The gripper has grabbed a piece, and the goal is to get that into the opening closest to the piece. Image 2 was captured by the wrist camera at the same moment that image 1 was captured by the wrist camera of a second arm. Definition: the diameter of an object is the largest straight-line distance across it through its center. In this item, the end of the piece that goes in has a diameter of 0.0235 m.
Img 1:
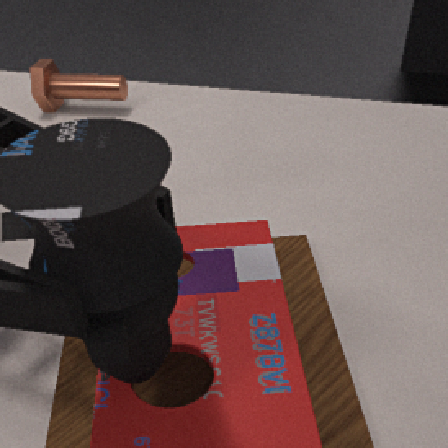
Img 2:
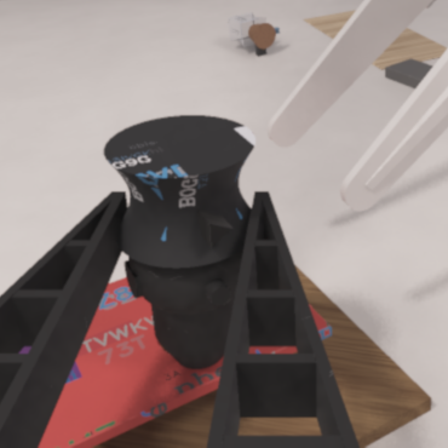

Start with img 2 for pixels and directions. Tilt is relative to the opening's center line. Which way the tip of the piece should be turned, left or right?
It should be turned to the right.

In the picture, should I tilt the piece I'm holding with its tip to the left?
No

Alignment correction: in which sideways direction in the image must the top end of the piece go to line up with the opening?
Left

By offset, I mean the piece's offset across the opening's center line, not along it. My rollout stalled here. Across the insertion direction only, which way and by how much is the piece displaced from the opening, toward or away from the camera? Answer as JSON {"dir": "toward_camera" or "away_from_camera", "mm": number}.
{"dir": "toward_camera", "mm": 11}
